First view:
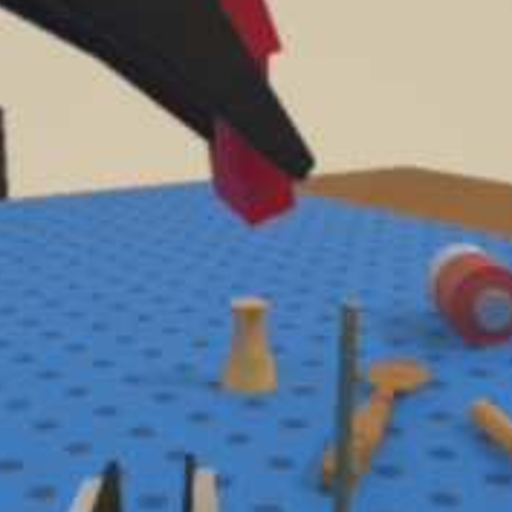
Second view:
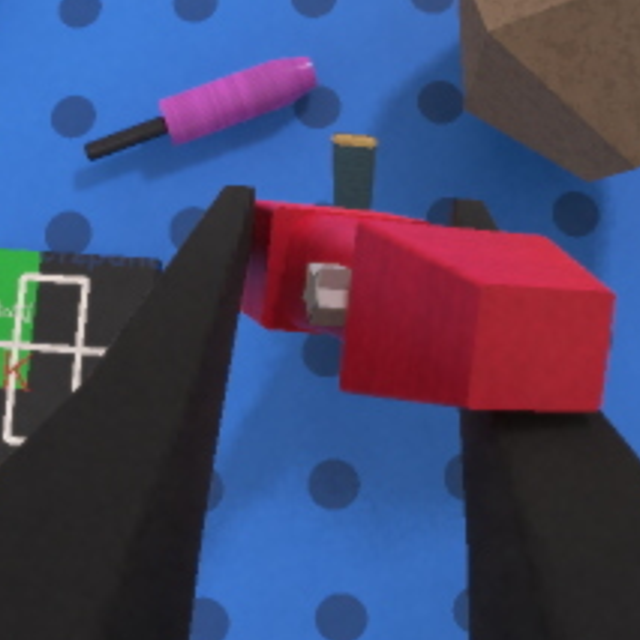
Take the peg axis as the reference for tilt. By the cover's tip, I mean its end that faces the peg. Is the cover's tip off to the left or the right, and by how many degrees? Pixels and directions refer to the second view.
The left, 17.3°
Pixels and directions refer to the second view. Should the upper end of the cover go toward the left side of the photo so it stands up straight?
Yes
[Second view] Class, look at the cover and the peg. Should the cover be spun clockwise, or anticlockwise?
clockwise
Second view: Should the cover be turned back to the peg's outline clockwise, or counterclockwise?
clockwise
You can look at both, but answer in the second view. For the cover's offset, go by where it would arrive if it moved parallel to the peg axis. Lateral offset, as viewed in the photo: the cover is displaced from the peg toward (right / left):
Left
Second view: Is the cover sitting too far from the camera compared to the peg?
No
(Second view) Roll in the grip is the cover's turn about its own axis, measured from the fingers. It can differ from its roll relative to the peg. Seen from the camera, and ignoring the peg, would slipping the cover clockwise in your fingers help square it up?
No
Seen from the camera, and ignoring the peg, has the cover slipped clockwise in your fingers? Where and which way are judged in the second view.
Yes
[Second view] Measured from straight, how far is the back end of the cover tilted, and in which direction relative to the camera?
21.6°, toward the camera
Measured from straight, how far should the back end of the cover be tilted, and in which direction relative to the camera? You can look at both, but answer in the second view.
21.6°, away from the camera
